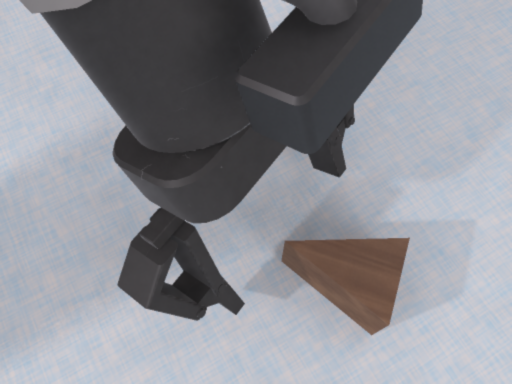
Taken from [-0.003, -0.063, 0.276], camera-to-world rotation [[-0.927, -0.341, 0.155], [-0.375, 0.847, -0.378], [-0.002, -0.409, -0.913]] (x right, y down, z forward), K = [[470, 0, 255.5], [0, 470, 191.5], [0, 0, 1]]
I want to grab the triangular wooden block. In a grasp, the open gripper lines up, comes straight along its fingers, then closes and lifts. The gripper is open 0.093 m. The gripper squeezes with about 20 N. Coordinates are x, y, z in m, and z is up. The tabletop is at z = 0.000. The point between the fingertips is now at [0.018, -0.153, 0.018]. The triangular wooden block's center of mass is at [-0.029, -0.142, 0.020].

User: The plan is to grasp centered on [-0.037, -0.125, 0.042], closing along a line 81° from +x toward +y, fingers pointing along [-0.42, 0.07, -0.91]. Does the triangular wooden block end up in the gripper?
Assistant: No.
